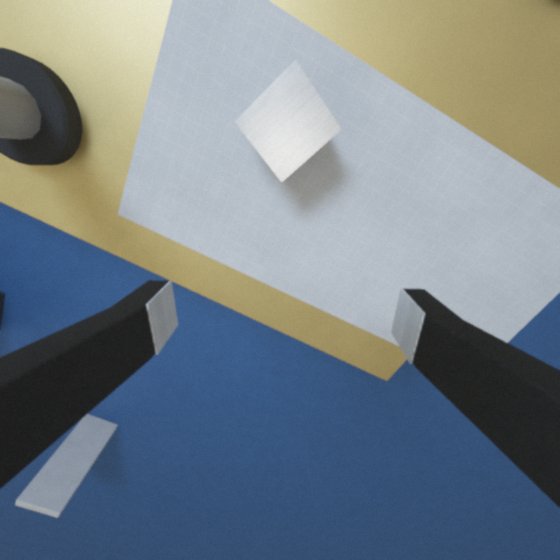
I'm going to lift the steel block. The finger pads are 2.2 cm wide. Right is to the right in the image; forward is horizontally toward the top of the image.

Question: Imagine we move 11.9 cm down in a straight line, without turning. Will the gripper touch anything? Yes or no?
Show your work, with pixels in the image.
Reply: Path of the gripper's tip: [284, 307] to [286, 238]
Height above the table: 18.7 cm to 6.8 cm
Nothing is in the way.
Answer: No
